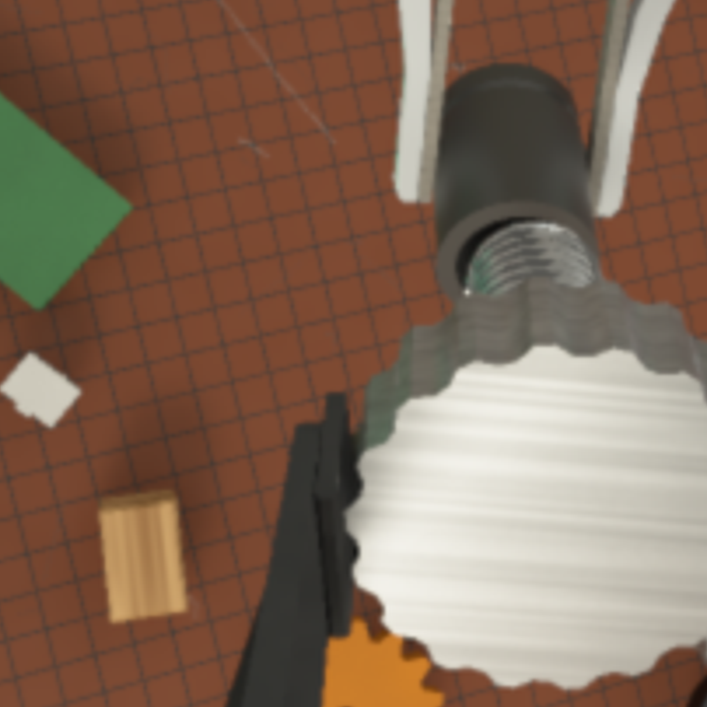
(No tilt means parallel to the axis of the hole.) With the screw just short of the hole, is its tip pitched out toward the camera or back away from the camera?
Back away from the camera
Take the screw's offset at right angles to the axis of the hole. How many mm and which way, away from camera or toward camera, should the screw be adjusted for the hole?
12 mm away from the camera.
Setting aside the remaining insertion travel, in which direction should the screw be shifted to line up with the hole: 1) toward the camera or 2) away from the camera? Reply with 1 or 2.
2
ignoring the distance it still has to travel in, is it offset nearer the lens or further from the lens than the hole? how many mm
nearer the lens, 12 mm
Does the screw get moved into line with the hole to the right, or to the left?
left
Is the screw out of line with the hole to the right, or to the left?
right
